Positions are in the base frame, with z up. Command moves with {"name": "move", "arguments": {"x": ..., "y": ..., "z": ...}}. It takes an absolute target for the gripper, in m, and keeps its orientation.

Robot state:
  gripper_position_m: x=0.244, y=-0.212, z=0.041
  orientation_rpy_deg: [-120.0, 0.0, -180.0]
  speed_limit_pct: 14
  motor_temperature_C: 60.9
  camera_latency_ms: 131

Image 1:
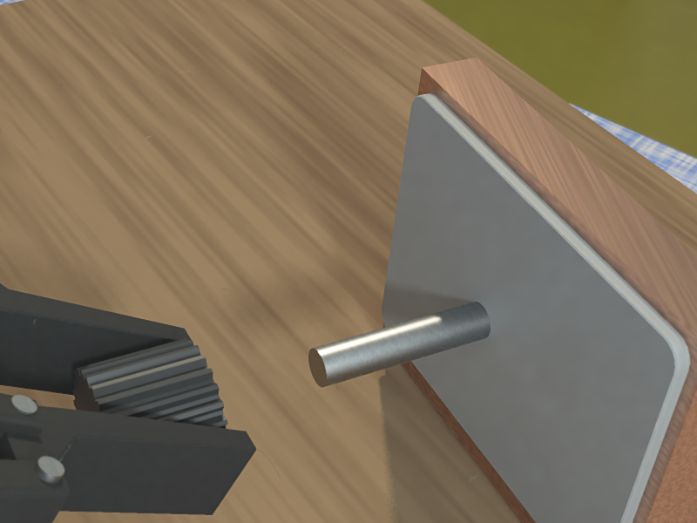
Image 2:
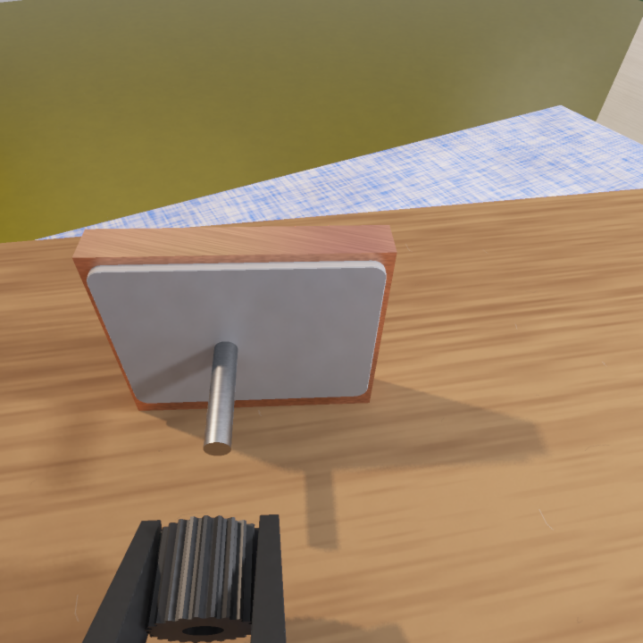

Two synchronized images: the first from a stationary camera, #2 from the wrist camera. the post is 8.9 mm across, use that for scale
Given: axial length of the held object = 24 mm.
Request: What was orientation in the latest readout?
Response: [-120.0, 0.0, -180.0]

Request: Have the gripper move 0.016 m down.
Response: {"name": "move", "arguments": {"x": 0.244, "y": -0.212, "z": 0.025}}
